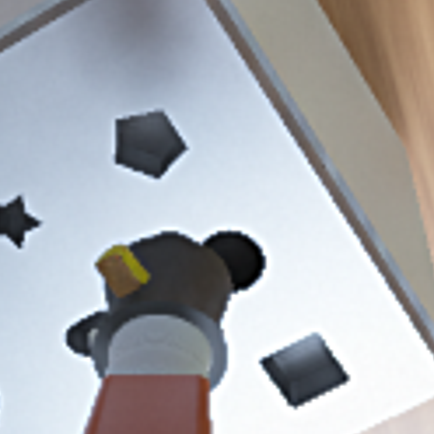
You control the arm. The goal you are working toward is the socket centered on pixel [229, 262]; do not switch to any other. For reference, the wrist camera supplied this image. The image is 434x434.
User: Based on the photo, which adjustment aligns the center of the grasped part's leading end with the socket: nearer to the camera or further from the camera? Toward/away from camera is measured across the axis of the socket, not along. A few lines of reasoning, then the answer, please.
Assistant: Leading end at (171, 255), socket at (229, 262)
Gap along the axis ≈ 19.1 mm
Pushed straight in, it lands at (179, 193)
Its miss has a component of 64.4 px nearer to the camera
Scale that way ≈ 6.08 px/mm
Offset = 64.4 / 6.08 = 10.6 mm
So: Further
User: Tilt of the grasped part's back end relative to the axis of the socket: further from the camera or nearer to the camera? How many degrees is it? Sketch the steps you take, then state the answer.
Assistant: If it were straight, the grasped part would be seen about 28° from end-on
It's seen about 34° from end-on
Its back end leans 34 - 28 = 6° further from the camera, so its leading end points nearer to the camera
So: 6° further
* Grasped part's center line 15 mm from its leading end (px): (163, 323)
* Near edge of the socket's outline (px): (232, 232)
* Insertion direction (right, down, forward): [0.00, -0.45, 0.89]
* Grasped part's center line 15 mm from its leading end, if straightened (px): (163, 312)
